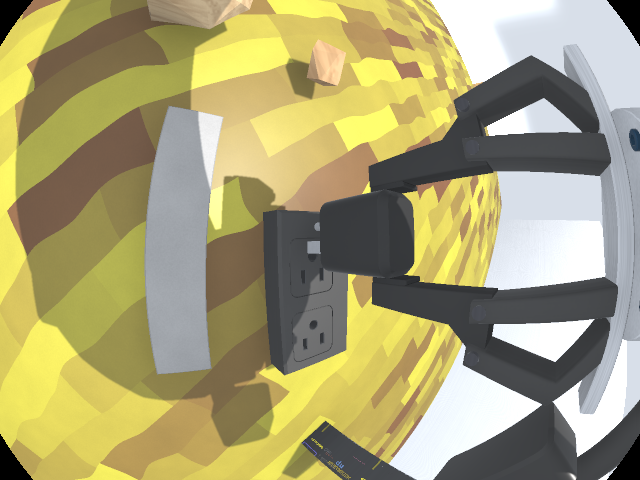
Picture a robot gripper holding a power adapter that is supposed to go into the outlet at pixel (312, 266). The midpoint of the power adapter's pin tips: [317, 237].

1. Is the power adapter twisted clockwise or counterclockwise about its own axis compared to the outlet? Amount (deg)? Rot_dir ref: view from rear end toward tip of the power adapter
Clockwise, 1 deg
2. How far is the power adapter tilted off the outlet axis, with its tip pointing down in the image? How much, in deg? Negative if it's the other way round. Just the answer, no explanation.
3
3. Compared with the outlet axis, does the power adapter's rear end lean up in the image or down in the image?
Up
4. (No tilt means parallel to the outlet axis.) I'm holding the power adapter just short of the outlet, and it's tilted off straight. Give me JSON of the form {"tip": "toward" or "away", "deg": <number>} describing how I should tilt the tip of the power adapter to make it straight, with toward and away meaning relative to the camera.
{"tip": "toward", "deg": 2}
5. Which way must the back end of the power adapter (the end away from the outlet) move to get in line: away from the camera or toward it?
Away from the camera
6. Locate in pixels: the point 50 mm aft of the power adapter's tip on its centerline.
[394, 234]
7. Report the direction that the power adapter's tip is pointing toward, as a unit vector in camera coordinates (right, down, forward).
[-0.61, 0.02, 0.79]
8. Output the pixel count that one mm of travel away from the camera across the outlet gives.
1.4
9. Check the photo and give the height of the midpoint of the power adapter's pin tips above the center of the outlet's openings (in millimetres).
1 mm
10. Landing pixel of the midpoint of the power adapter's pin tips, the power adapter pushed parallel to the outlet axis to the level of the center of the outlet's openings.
[315, 237]
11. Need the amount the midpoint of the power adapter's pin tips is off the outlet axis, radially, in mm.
16 mm
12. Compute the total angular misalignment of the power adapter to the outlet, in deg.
3 deg
